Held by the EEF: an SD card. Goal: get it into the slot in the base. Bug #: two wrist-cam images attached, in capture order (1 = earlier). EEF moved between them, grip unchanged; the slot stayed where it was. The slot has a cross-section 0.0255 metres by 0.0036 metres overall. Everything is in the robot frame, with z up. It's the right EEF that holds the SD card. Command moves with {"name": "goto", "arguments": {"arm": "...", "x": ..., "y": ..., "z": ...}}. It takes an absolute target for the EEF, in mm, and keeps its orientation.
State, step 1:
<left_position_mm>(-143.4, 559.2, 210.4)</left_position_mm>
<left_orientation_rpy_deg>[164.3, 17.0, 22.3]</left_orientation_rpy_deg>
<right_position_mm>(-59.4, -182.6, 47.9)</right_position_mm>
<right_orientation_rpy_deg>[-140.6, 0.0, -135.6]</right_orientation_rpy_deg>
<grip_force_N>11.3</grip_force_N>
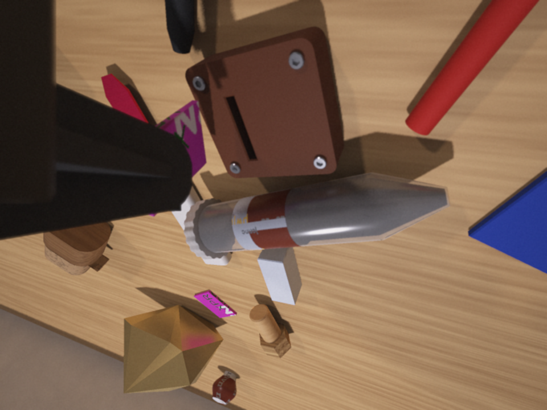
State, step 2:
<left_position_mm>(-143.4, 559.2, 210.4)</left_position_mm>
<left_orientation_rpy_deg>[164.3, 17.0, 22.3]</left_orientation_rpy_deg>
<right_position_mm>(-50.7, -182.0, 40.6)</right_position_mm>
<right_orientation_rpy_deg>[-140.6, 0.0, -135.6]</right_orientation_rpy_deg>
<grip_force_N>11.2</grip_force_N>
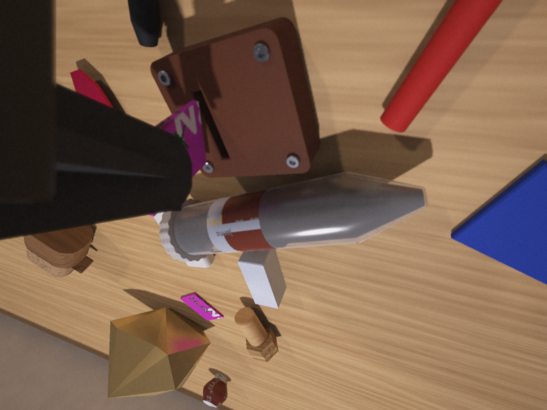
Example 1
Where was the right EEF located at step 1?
(-59.4, -182.6, 47.9)

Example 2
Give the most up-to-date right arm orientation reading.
[-140.6, 0.0, -135.6]

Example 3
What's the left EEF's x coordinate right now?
-143.4
